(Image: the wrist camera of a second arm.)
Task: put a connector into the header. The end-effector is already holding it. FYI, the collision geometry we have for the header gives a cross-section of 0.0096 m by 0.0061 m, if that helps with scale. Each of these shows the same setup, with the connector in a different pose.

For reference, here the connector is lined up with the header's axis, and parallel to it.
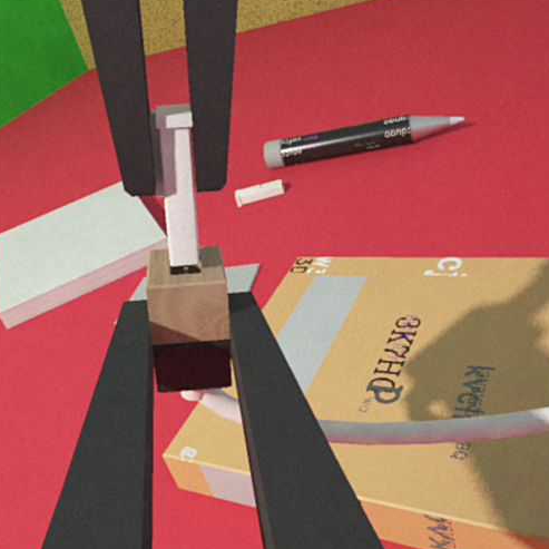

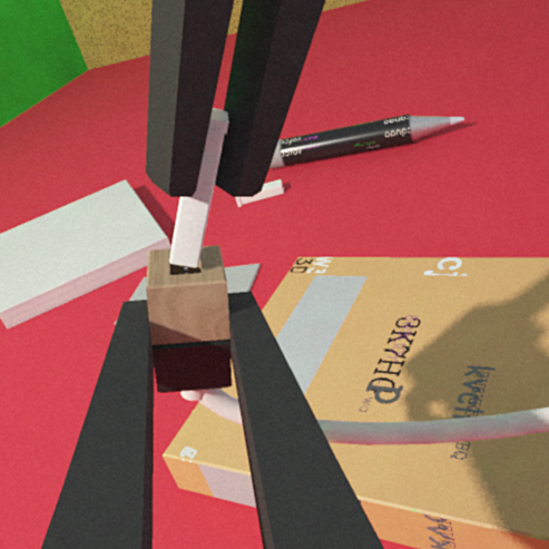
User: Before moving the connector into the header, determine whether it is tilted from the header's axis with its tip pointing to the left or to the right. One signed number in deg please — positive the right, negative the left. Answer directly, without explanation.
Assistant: -14
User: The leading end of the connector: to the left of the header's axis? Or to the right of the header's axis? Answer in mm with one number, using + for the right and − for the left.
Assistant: 0.0
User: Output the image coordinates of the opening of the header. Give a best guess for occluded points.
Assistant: (185, 264)
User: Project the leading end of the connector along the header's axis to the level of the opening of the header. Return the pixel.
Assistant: (185, 264)

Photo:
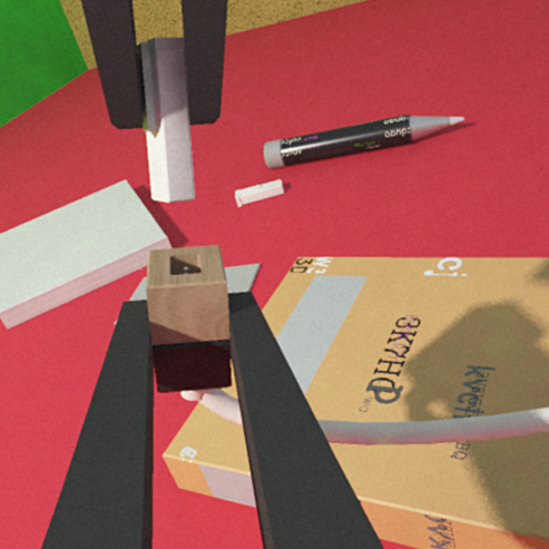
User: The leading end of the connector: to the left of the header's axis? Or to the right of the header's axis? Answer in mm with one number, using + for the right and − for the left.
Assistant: -1.3
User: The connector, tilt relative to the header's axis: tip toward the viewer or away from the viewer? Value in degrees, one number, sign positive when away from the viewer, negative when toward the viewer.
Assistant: -12
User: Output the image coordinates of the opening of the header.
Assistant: (185, 264)
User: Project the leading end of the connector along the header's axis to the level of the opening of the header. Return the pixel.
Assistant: (178, 263)
